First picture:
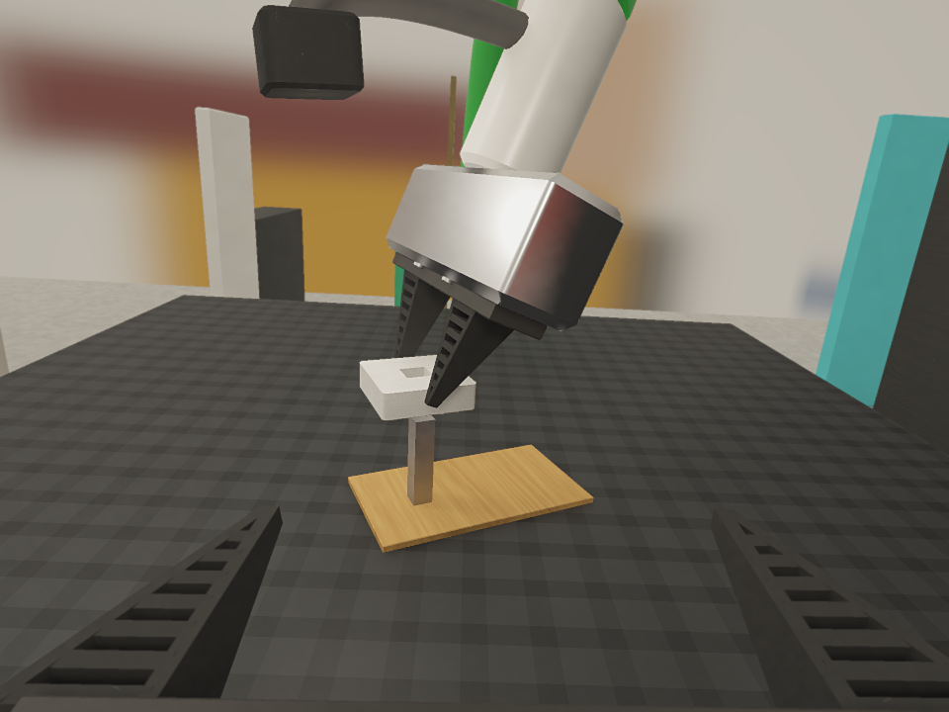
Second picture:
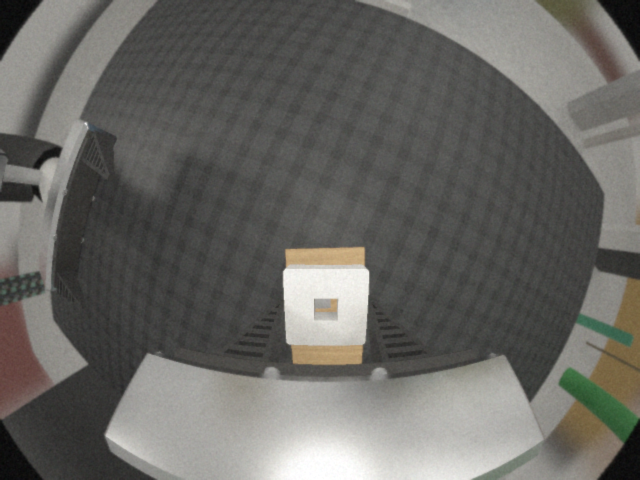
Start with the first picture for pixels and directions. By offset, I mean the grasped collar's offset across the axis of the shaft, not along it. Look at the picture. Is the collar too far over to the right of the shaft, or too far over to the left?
left
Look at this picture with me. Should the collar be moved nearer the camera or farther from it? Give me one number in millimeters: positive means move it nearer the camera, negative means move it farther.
+1 mm
